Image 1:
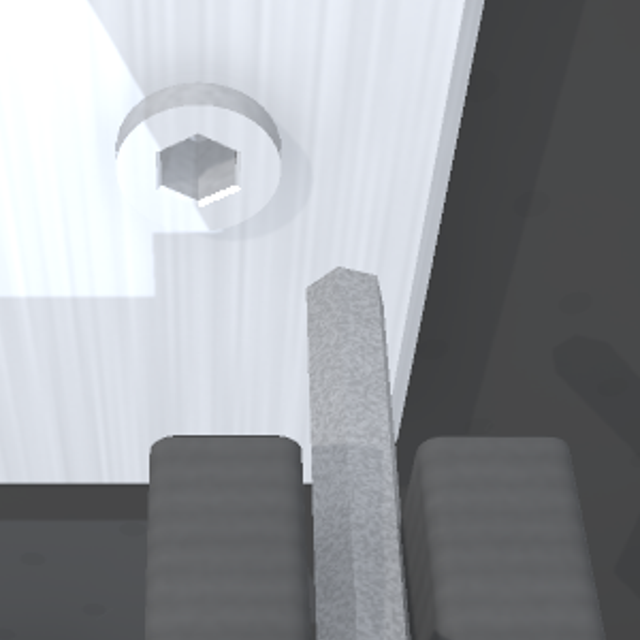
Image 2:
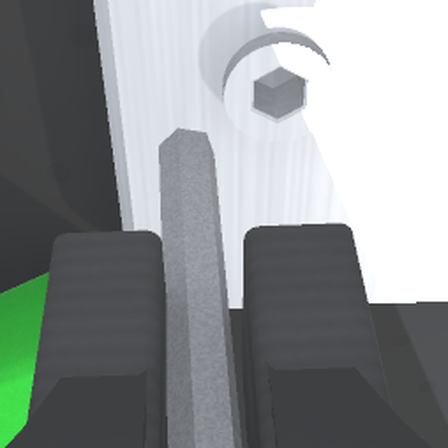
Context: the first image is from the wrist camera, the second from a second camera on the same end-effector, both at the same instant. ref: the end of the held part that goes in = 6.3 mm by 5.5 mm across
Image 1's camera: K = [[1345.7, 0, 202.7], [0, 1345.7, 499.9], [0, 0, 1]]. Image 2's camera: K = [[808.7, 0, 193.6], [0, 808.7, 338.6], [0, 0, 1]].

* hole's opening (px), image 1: (198, 171)
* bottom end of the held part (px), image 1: (344, 293)
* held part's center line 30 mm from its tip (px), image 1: (363, 616)
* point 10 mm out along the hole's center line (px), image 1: (198, 260)
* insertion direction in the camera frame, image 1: [0.00, -0.83, 0.56]
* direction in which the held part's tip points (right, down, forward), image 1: [0.03, -0.77, 0.63]
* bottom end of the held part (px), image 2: (186, 147)
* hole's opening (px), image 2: (279, 95)
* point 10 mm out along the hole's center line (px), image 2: (286, 143)
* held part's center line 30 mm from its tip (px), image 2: (200, 370)
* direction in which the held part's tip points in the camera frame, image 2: [-0.05, -0.79, 0.61]
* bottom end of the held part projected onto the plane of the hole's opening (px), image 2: (185, 89)
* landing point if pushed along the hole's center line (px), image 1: (336, 184)

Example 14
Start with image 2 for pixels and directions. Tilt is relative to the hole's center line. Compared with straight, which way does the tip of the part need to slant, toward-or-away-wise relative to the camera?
Away from the camera

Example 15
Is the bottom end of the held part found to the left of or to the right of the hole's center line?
left

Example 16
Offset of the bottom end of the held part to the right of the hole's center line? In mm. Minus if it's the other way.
-11.2

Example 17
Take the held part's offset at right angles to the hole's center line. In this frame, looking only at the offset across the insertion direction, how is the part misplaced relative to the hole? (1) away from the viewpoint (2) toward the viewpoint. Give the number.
2

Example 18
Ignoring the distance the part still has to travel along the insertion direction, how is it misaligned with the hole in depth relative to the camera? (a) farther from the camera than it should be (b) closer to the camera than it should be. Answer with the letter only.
b

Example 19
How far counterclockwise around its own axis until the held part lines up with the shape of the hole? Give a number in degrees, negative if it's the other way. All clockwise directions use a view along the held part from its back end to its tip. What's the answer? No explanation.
-14.9

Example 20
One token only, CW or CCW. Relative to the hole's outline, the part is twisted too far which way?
CCW

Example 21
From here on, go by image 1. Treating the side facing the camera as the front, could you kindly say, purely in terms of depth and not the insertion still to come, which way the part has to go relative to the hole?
Toward the front

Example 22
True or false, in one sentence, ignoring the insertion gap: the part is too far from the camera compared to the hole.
True, it is too far from the camera.
